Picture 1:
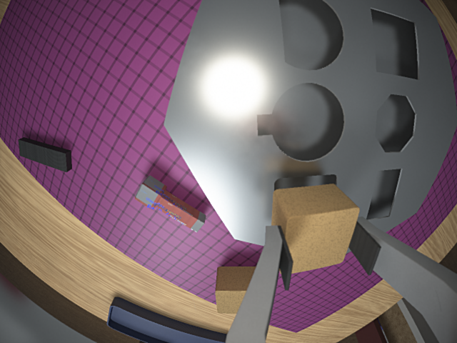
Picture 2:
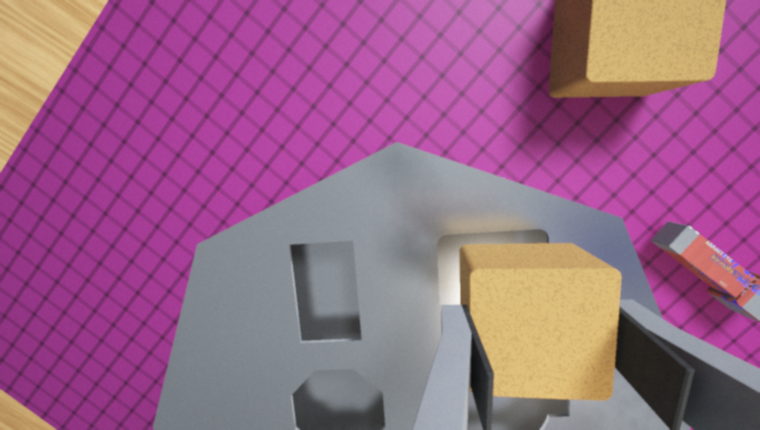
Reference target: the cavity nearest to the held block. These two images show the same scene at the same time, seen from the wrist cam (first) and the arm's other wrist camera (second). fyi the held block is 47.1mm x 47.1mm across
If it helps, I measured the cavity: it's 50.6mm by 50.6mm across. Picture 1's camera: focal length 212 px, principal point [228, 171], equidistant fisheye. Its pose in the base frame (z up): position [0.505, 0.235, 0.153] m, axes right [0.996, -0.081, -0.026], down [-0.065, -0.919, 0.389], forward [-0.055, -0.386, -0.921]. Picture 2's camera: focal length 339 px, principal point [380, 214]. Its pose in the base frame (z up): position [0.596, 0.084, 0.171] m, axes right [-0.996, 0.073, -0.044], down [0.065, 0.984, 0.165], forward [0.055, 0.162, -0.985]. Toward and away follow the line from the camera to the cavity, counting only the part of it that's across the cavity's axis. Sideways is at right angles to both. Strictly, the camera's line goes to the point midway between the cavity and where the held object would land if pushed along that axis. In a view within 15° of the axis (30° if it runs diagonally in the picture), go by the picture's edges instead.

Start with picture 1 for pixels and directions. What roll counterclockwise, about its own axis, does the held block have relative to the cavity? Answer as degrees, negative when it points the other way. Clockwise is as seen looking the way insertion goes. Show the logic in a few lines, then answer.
Across its leading end, its midline runs from [271, 219] to [330, 211]
Matched to the cavity, that would run from [271, 219] to [331, 210]
So it's rolled about 1° clockwise
So: -1

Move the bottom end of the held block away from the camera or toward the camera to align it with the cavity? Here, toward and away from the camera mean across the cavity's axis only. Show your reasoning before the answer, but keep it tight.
Picture 1: leading end at [302, 215], cavity at [305, 205]
Picture 2: leading end at [515, 296], cavity at [493, 284]
Let g be the gap along the axis, d the offset away from picture 1's camera, and s the offset to the right in picture 1
s ≈ -4.8 mm
In picture 1 it looks 5.4 mm out along the axis: 0.6 g + 0.8 d + 0.02 s = 5.4
In picture 2 it looks 9.2 mm out along the axis: 0.44 g - 0.89 d - 0.11 s = 9.2
Solving: g = 13.4 mm, d = -3.1 mm
So: away

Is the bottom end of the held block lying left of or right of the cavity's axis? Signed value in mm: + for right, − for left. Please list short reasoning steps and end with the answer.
Leading end at [302, 215], cavity at [305, 205]
Gap along the axis ≈ 13.3 mm
Pushed straight in, it lands at [298, 205]
Its miss has a component of 6.1 px left
Scale that way ≈ 1.28 px/mm
Offset = 6.1 / 1.28 = 4.8 mm
So: -4.8

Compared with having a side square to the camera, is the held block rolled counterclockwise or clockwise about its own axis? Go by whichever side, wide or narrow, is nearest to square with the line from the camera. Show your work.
Across its leading end, its midline runs from [271, 219] to [330, 211]
Square to the camera, that would run from [275, 232] to [329, 197]
So it's rolled about 32° clockwise
So: clockwise

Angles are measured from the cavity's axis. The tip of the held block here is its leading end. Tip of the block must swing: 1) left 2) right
2

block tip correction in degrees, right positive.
4
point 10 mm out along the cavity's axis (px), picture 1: [308, 212]
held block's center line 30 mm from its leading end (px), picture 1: [318, 242]
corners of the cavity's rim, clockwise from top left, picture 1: [274, 178], [338, 173], [329, 227], [272, 233]
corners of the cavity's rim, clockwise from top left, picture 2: [436, 235], [548, 228], [548, 332], [441, 336]
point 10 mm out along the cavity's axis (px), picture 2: [499, 292]
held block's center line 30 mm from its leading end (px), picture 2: [539, 332]
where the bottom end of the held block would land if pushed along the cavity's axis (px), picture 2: [505, 285]

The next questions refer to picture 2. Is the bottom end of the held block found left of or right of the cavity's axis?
right

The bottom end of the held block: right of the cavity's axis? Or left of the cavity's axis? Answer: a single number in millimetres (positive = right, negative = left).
+5.7
